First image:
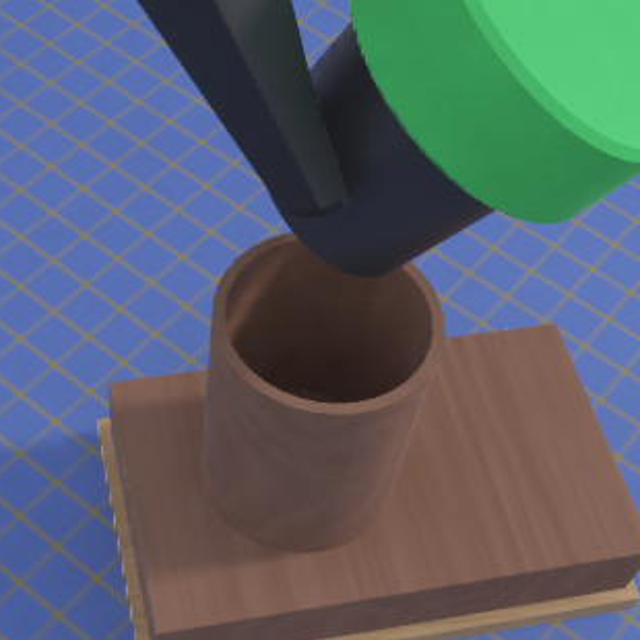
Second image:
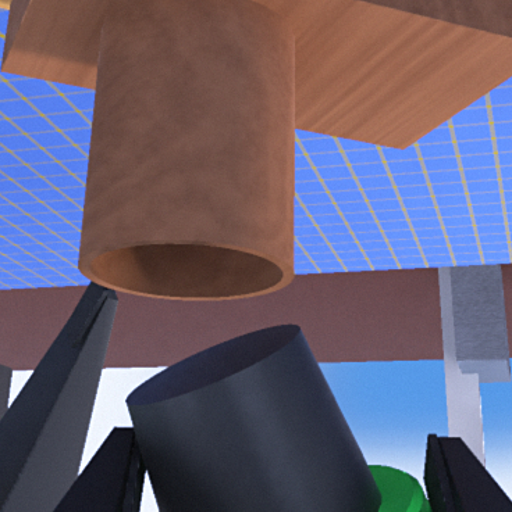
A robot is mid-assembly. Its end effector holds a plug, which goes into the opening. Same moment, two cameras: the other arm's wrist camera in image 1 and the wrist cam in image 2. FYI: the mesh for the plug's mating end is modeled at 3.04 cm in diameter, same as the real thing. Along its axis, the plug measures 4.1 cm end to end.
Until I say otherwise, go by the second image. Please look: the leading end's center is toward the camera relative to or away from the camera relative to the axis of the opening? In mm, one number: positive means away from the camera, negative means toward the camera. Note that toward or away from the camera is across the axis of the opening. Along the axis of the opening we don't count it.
-8.7
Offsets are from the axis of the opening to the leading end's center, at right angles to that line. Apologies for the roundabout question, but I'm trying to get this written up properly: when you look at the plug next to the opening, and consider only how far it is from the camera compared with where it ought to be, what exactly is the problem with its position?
It's too close to the camera
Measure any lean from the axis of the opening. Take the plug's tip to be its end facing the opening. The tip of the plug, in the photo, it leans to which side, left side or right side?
left
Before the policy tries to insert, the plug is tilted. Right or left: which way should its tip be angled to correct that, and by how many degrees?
Right, 24 degrees
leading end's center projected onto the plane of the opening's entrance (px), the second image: [217, 258]
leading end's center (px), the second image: [213, 362]
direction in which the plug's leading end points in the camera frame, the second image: [-0.37, -0.93, 0.06]
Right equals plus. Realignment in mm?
-4.7 mm
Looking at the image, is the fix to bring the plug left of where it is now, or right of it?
The fix is to bring it left.
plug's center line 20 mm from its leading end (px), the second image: [265, 493]
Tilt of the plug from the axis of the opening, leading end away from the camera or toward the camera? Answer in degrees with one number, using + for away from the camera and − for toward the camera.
-22
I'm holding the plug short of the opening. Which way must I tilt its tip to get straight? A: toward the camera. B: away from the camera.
B
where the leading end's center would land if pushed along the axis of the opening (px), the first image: [322, 265]
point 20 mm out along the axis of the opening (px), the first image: [349, 220]
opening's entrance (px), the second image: [186, 273]
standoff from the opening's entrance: 15.6 mm
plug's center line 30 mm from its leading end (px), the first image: [499, 54]
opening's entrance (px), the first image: [328, 317]
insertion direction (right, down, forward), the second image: [0.03, -0.90, 0.44]
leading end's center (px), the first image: [337, 190]
